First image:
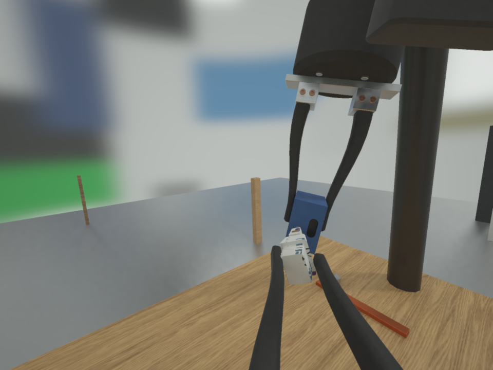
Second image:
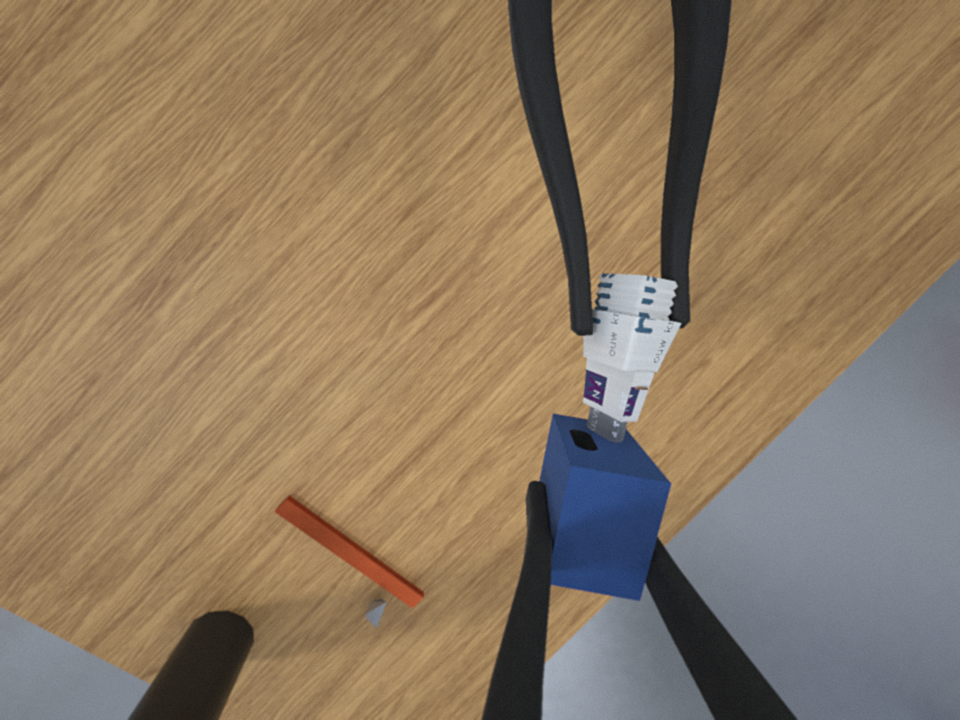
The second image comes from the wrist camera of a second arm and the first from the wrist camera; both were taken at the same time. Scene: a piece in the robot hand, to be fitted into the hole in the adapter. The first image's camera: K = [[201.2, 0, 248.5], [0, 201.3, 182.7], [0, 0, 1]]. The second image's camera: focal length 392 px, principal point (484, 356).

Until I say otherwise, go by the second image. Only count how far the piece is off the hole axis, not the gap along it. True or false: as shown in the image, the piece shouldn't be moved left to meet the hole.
False
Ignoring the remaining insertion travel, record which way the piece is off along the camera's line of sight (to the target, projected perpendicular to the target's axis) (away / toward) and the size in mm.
Away, 10.1 mm
